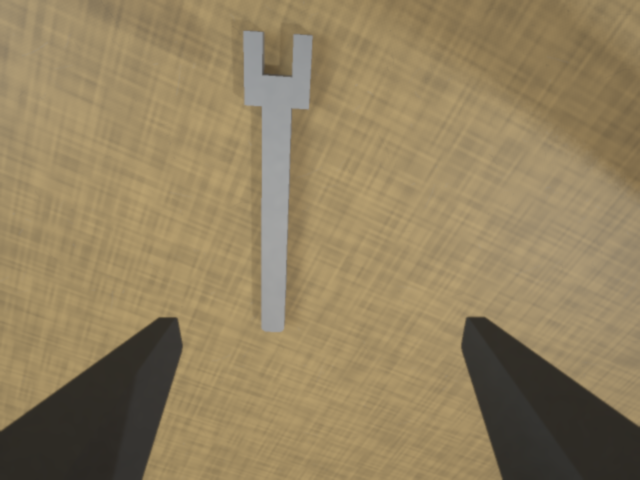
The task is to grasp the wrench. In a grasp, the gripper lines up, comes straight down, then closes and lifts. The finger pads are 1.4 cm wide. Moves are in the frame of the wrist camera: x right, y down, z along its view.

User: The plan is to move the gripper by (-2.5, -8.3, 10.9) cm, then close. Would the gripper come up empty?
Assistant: No.

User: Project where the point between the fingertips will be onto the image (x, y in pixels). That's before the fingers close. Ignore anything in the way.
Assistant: (277, 148)

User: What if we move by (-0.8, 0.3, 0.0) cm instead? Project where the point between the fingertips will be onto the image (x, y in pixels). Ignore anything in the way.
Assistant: (296, 339)

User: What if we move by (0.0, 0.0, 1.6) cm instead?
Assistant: (321, 322)
